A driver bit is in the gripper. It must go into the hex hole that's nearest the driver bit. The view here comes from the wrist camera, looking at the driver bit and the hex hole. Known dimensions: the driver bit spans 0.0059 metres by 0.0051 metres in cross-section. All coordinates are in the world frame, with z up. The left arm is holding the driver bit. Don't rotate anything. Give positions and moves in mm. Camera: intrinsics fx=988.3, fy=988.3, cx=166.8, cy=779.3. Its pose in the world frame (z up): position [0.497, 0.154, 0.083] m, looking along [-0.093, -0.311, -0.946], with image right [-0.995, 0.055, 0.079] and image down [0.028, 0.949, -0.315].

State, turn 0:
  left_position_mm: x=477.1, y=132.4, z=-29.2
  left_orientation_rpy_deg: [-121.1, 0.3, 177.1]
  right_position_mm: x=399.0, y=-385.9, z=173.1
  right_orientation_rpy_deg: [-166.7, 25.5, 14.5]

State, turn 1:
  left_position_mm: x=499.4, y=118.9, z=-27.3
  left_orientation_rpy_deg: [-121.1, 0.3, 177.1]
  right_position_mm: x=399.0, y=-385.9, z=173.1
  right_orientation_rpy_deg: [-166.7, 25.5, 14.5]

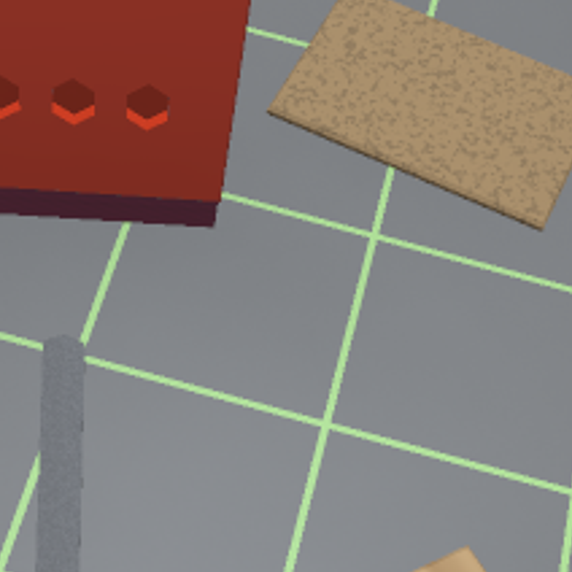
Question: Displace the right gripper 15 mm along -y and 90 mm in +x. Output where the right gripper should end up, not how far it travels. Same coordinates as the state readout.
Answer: x=489.0, y=-400.9, z=173.1
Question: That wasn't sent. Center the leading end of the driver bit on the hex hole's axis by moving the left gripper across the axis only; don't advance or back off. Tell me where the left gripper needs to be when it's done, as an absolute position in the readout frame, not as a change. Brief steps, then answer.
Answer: Now at x=499.4, y=118.9, z=-27.3
Move by x=-0.1, y=0.0, z=1.4
x: 499.4 - 0.1 = 499.3
y: 118.9 + 0.0 = 118.9
z: -27.3 + 1.4 = -25.9
Answer: x=499.3, y=118.9, z=-25.9
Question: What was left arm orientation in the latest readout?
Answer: [-121.1, 0.3, 177.1]
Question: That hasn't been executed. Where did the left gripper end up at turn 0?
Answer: x=477.1, y=132.4, z=-29.2
